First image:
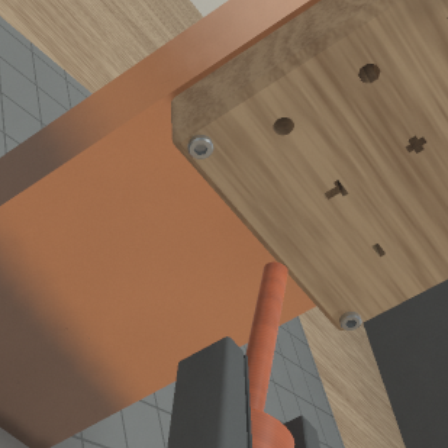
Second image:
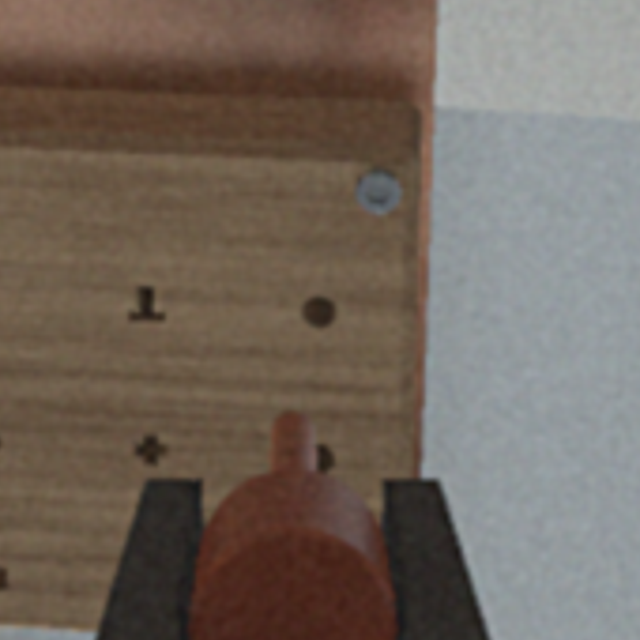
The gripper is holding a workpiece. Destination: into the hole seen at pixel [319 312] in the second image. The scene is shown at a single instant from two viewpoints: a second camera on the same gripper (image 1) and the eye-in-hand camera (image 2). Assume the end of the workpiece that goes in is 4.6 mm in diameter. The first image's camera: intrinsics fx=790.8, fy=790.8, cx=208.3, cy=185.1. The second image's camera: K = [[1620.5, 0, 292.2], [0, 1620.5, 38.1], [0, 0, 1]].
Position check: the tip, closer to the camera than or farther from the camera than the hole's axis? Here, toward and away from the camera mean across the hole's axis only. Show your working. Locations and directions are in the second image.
The second image: tip at (292, 430), hole at (319, 312)
The first image: tip at (276, 268), hole at (283, 126)
Let g be the gap along the axis, d the offset away from the second image's camera, and s the offset to the right in the second image
s ≈ -0.9 mm
In the second image it looks 12.7 mm out along the axis: 0.46 g + 0.89 d = 12.7
In the first image it looks 25.4 mm out along the axis: 0.53 g - 0.17 d - 0.83 s = 25.4
Solving: g = 43.8 mm, d = -8.4 mm
Final answer: closer
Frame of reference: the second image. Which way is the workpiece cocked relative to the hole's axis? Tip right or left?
left
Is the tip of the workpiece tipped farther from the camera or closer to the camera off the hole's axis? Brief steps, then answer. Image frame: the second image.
If it were straight, the workpiece would be seen about 32° from end-on
It's seen about 17° from end-on
Its tail end leans 32 - 17 = 15° closer to the camera, so its tip points farther from the camera
Final answer: farther
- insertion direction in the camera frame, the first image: [-0.06, -0.57, 0.82]
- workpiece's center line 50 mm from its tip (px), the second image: (292, 625)
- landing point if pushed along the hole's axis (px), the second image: (322, 254)
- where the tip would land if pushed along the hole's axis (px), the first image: (252, 144)
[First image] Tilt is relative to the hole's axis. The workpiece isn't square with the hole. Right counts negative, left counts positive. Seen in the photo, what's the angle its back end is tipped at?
15°
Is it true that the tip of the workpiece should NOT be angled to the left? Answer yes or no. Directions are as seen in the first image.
no
